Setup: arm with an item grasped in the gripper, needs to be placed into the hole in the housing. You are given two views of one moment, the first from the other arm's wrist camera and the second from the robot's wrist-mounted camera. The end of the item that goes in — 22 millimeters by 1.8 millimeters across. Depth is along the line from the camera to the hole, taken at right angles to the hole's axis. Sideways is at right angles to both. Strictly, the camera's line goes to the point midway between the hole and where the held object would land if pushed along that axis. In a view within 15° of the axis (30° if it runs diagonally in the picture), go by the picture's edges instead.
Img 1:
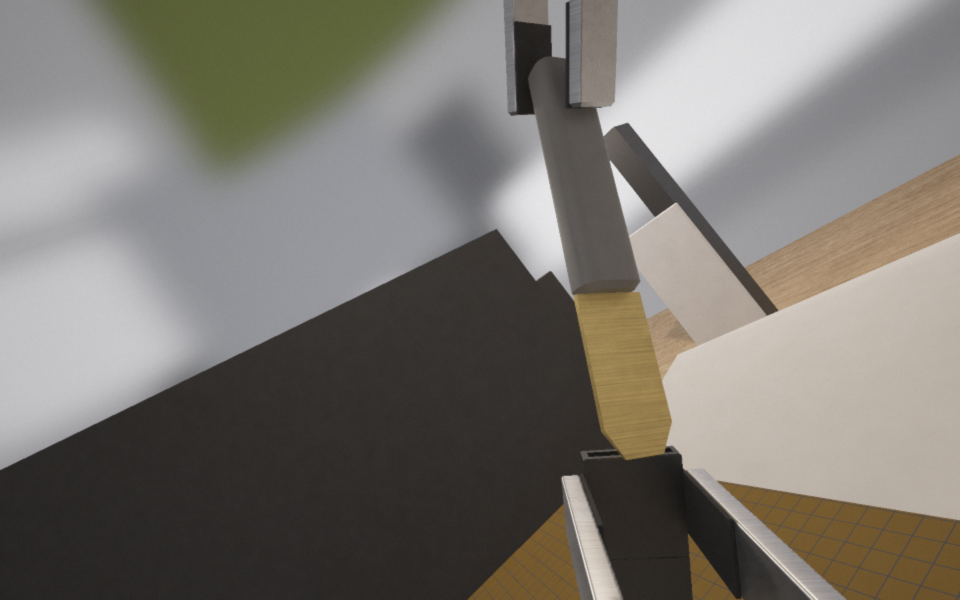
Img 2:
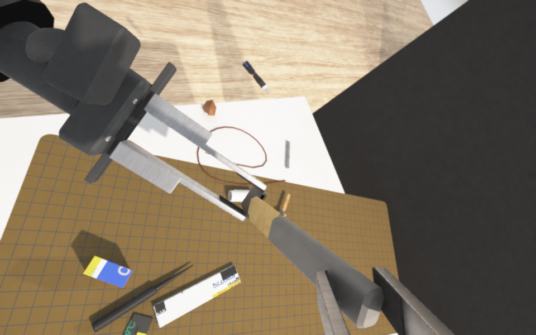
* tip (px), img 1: (644, 456)
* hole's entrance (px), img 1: (629, 452)
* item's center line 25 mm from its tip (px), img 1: (623, 365)
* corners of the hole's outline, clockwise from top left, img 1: (586, 452), (669, 447), (673, 451), (588, 457)
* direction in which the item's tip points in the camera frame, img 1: [0.13, 0.95, -0.30]
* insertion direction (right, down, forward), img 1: [0.10, 0.99, 0.05]
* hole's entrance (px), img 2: (256, 205)
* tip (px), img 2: (249, 205)
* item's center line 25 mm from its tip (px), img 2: (262, 216)
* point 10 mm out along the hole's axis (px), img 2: (257, 208)
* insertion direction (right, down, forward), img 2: [-0.17, -0.09, 0.98]
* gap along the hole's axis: 0.8 mm
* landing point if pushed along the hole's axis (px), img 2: (249, 205)
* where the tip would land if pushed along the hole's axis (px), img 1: (644, 459)

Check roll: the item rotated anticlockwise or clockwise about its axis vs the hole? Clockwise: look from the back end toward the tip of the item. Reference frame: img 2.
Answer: anticlockwise

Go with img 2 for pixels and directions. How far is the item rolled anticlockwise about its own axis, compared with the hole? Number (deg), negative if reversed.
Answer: +24

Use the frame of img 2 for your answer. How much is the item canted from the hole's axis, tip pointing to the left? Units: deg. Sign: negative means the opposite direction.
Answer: +13

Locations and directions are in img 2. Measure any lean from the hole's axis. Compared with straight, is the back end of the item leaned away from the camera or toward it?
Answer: Away from the camera

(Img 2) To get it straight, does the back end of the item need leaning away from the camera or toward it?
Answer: Toward the camera

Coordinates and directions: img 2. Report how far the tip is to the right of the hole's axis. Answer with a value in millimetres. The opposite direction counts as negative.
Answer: -4.9

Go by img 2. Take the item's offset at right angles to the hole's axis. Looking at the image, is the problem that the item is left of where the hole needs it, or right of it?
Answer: It's left of it.

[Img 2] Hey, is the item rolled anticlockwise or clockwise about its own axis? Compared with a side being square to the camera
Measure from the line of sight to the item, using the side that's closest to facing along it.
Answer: anticlockwise

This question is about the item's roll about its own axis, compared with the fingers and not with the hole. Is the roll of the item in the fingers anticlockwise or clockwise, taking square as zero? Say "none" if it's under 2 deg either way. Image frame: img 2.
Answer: clockwise

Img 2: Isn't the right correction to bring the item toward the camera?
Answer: No

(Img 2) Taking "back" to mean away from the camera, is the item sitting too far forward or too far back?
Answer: too far forward

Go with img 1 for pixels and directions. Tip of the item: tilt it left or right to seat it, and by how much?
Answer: Left by 8°
